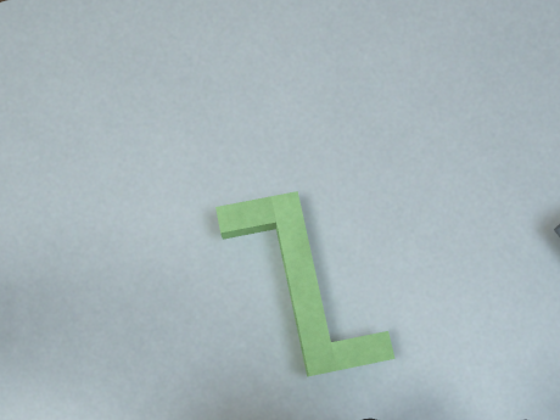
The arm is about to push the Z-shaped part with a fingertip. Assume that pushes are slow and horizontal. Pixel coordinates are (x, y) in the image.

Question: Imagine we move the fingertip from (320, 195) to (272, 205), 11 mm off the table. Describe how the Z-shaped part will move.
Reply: It slides, and turns counterclockwise by about 20° (seen from above).
